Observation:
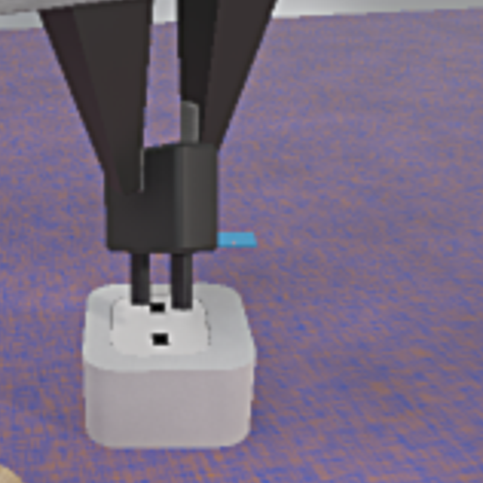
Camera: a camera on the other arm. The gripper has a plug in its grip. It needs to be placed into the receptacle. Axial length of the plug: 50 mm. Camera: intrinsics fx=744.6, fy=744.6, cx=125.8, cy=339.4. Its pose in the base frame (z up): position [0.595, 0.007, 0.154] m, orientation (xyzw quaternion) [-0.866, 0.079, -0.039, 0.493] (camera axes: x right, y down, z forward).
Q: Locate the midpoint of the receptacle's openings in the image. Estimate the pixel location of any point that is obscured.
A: (159, 323)
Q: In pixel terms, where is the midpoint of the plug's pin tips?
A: (160, 307)
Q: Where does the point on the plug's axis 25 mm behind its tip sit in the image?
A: (159, 230)
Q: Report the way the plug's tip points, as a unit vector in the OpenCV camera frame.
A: [0.02, 0.99, 0.14]
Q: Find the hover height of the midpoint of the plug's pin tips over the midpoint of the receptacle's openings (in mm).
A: 8.4
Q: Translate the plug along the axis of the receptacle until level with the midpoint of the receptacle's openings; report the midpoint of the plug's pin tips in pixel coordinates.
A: (160, 330)
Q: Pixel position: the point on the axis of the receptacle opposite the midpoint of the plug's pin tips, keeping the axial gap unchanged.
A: (159, 300)
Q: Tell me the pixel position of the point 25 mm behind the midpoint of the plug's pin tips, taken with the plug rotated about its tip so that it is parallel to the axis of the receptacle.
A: (161, 236)
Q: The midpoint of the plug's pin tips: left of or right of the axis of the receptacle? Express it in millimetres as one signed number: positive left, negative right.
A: -0.4
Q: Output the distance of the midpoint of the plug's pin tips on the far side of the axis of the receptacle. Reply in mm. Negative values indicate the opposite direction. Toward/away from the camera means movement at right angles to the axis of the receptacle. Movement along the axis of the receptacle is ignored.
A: -4.9
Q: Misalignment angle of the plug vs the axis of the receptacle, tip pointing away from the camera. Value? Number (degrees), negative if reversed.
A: -23
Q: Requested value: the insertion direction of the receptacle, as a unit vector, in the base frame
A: [0.00, 0.00, -1.00]
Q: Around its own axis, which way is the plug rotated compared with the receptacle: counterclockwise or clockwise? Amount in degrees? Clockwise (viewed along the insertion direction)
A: 35° counterclockwise
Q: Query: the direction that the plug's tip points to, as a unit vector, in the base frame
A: [-0.06, -0.38, -0.92]
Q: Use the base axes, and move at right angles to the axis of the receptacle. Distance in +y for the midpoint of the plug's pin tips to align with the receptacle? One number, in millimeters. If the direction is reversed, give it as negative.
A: +4.9
